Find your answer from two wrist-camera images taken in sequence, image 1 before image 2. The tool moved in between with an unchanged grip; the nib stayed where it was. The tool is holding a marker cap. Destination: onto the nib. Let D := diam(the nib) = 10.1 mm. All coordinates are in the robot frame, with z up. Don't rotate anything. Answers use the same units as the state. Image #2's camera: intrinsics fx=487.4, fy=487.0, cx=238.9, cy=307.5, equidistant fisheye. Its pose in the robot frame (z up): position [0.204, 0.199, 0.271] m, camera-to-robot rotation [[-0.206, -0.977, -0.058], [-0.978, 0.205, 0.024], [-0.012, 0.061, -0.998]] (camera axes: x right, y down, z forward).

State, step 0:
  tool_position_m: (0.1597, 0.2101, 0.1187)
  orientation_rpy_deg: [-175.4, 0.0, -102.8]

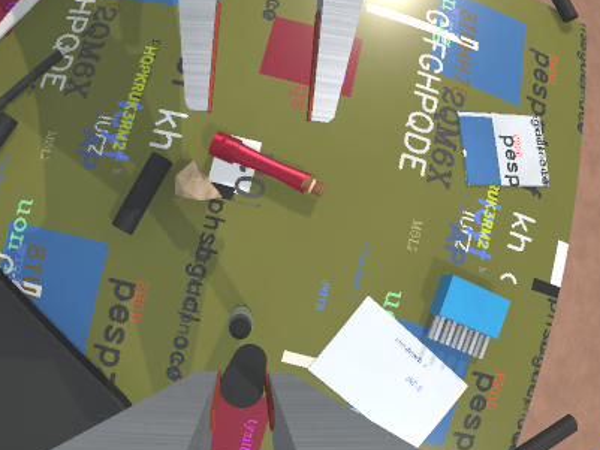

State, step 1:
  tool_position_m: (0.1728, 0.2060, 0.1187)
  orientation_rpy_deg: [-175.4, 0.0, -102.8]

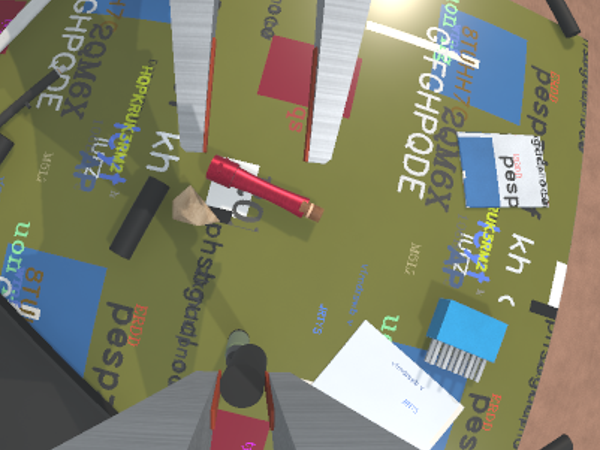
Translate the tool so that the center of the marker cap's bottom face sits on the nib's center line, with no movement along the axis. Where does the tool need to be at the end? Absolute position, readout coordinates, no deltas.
(0.1718, 0.2116, 0.1187)

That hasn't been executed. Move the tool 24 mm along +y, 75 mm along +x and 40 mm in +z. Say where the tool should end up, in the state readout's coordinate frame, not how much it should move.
(0.2478, 0.2300, 0.1587)

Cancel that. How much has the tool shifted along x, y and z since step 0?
(0.0131, -0.0041, 0.0000)
